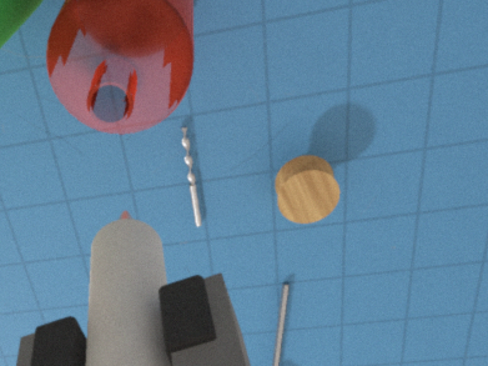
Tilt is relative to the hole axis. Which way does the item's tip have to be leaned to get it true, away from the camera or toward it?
Toward
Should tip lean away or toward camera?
toward
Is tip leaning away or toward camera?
away
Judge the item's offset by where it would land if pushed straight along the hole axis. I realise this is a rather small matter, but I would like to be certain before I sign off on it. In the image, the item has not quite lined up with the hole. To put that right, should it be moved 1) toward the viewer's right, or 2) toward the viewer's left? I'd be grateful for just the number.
2
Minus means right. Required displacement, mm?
9.9 mm
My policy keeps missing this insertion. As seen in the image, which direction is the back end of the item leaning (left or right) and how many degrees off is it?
Right, 4 degrees
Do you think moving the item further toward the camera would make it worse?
No
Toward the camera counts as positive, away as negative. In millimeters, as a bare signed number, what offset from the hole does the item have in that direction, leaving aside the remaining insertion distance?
-12.3
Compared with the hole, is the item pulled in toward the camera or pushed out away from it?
Pushed out
